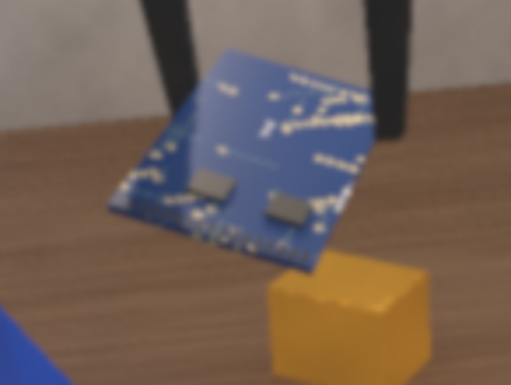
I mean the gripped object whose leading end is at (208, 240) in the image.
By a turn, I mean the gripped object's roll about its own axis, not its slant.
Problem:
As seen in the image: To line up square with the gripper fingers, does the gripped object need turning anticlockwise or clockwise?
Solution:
Anticlockwise
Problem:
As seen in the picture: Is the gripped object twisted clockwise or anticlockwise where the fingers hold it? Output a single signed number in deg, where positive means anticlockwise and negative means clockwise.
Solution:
-16
